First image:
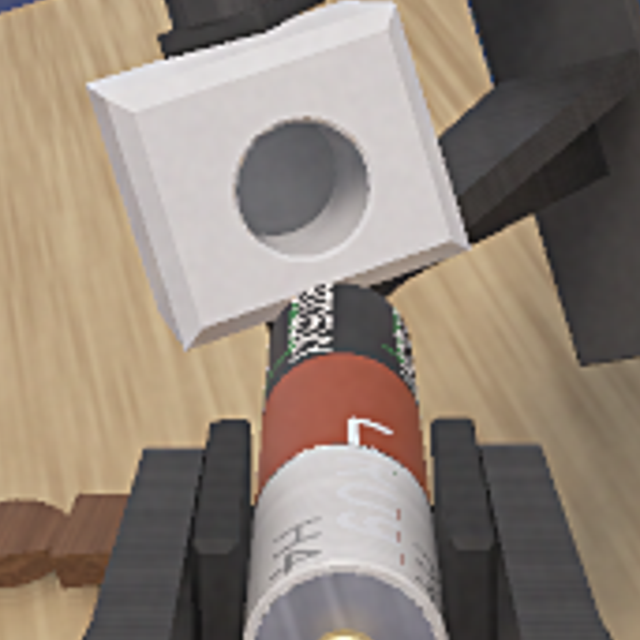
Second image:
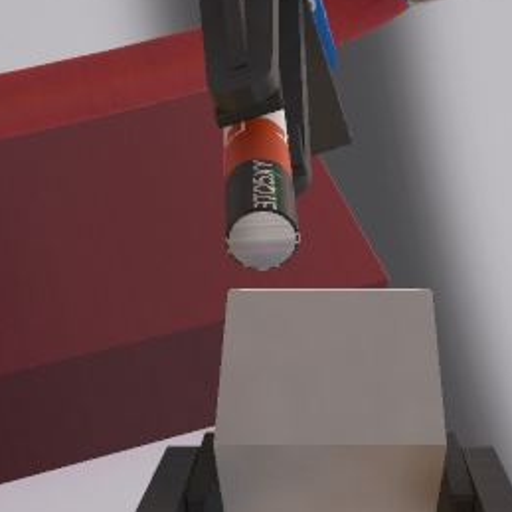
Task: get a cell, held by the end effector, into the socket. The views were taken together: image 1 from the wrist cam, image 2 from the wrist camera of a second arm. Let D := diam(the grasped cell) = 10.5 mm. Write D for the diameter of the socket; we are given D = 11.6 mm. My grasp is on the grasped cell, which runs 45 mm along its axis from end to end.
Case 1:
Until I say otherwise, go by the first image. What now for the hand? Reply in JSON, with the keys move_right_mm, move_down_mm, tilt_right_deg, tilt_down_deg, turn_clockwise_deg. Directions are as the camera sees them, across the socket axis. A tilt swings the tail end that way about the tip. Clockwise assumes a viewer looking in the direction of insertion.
{"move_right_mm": 1.8, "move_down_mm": -9.3, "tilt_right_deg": 12, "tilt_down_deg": -9, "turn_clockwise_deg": 0}
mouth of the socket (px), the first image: [304, 189]
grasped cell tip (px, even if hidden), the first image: [339, 349]
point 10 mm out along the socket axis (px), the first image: [329, 203]
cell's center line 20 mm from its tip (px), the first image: [341, 462]
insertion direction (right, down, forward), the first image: [-0.18, -0.02, 0.98]
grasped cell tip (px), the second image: [262, 240]
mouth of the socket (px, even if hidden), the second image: [320, 347]
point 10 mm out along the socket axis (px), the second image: [320, 284]
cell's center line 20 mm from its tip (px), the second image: [258, 172]
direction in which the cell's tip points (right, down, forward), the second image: [0.09, 0.53, -0.85]
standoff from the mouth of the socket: 22.1 mm
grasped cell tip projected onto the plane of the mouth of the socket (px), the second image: [254, 368]
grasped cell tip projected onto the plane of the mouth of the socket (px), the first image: [283, 298]
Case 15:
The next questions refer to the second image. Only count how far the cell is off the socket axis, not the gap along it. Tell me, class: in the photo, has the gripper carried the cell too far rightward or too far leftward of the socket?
It has carried it too far leftward.
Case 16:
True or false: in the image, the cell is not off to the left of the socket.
False
